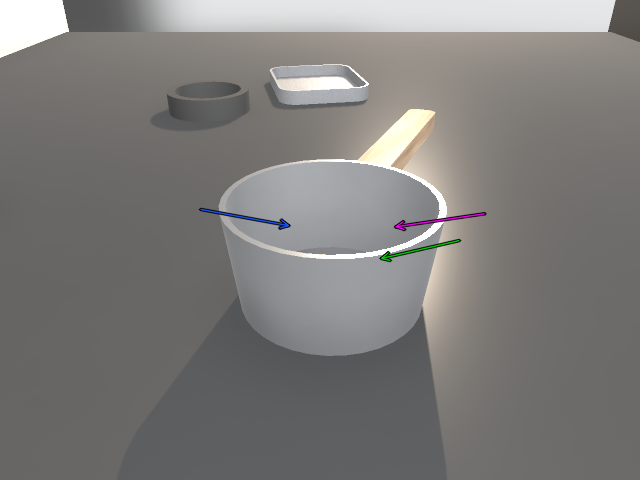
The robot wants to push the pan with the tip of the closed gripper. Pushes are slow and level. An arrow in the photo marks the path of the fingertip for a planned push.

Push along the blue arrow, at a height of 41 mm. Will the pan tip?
No.
